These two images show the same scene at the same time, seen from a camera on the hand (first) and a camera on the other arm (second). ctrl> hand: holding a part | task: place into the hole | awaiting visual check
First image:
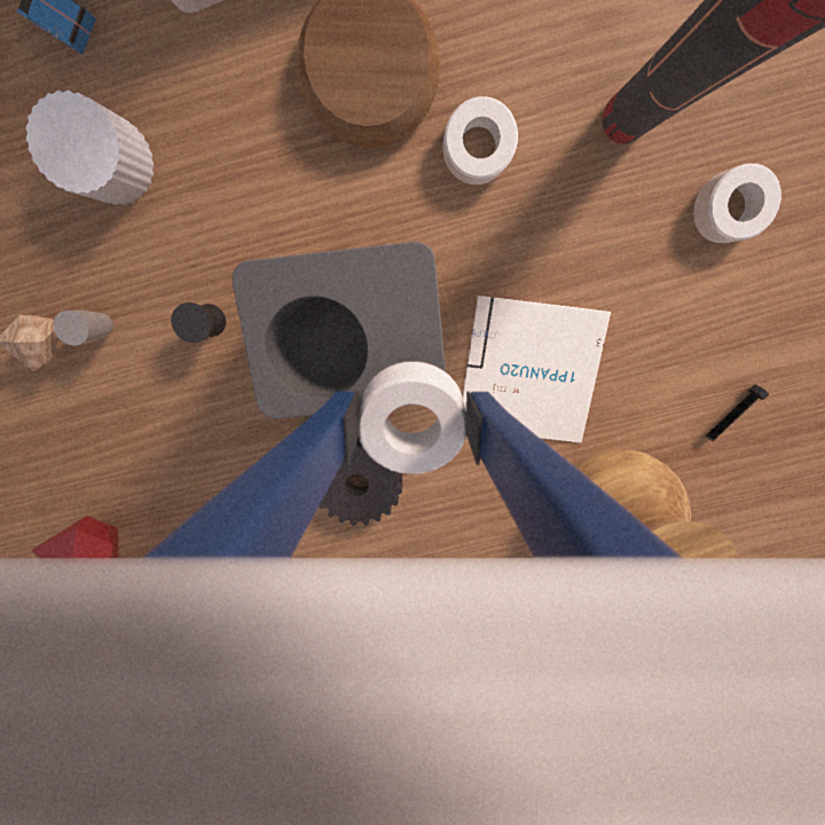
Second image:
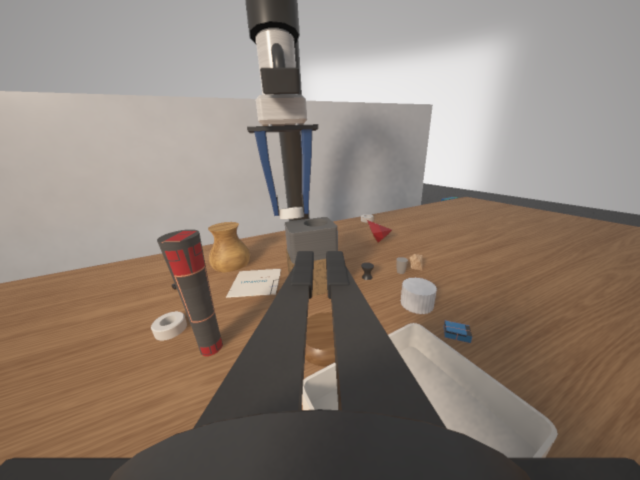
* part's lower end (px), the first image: x=412, y=410
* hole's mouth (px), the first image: x=316, y=349
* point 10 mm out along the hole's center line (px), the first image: x=310, y=352
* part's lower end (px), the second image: x=291, y=217
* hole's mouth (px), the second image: x=315, y=222
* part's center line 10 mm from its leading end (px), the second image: x=291, y=211
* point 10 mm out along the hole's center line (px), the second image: x=315, y=216
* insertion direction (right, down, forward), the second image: [0.04, 0.93, 0.38]
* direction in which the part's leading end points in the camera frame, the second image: [0.08, 0.98, 0.18]
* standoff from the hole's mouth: 5.0 mm
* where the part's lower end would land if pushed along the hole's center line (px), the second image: x=292, y=220
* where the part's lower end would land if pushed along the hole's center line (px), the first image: x=412, y=406

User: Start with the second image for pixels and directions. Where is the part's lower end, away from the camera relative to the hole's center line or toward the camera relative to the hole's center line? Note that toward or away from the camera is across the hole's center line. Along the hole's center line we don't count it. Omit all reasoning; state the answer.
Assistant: away

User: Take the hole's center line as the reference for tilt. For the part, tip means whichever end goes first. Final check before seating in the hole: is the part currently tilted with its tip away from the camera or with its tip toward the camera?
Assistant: It is tilted with its tip 12.0° toward the camera.
